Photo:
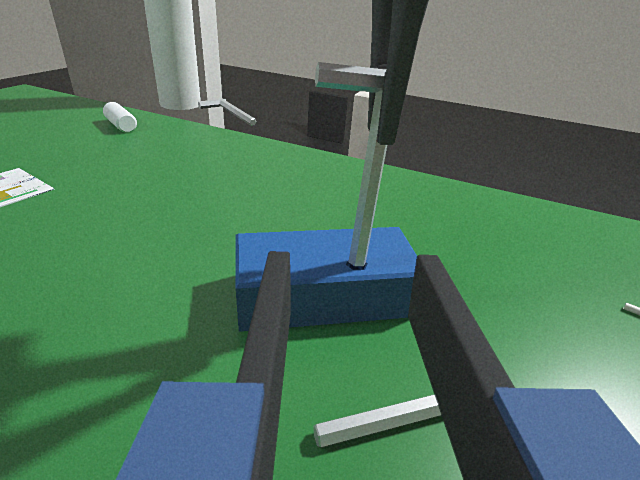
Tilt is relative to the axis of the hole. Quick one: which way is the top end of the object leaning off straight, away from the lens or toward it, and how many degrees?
Away from the lens, 9°

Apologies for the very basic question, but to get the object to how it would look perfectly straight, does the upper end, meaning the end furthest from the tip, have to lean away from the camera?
No

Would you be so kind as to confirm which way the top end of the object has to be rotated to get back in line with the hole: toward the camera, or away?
Toward

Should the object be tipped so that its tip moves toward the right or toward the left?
Its tip should move toward the right.

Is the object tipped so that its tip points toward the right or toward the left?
Its tip points toward the left.

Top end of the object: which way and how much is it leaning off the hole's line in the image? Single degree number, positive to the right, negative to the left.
2°
